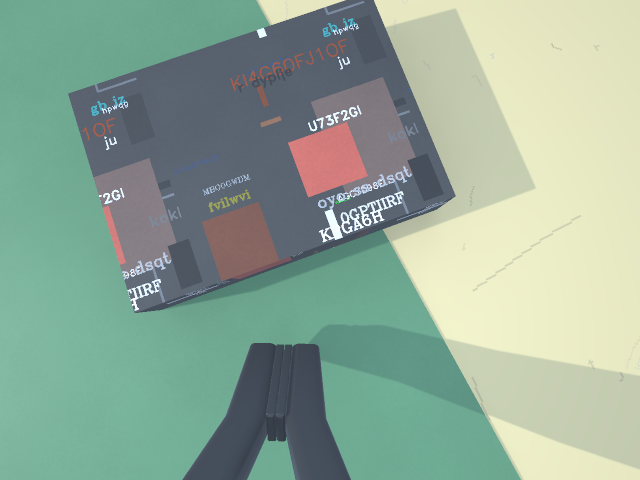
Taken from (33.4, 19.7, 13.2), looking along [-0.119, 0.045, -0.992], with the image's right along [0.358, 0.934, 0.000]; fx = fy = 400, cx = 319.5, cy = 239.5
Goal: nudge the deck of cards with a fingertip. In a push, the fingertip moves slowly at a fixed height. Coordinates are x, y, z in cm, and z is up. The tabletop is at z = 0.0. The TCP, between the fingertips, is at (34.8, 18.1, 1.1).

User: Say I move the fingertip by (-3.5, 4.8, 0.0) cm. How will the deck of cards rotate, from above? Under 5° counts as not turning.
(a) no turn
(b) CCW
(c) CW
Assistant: b

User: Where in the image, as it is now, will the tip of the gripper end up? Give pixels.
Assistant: (392, 191)

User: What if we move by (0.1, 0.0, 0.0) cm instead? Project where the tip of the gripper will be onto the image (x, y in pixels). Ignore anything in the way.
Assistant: (285, 358)

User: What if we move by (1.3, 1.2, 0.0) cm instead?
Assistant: (339, 384)

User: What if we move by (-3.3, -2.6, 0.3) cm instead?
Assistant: (162, 282)
